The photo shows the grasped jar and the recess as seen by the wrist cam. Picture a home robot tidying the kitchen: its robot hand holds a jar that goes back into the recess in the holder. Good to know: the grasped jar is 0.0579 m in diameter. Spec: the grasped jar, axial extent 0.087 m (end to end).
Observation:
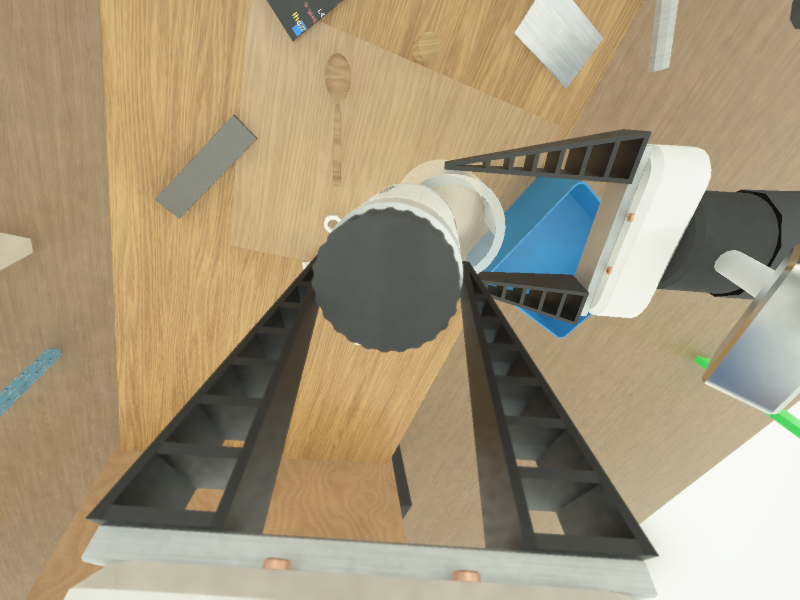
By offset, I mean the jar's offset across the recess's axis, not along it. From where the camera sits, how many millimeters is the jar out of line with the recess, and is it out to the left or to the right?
23.5 mm, to the left
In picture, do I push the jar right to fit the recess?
Yes
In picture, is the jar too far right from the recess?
No
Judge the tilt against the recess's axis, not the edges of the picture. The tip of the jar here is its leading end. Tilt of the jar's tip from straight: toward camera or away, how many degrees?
Away, 6°
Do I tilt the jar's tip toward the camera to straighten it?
Yes.
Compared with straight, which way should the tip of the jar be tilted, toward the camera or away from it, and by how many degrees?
Toward the camera, 6°
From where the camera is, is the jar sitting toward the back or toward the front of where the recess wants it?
front
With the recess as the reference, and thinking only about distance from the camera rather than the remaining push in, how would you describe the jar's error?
Closer to the camera than the target
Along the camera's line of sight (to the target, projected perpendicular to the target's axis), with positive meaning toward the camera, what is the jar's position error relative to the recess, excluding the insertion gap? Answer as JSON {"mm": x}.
{"mm": 7.6}
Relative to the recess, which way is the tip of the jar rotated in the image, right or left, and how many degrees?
Right, 5 degrees
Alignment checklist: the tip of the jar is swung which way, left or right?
right
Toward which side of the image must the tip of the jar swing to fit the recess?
Left
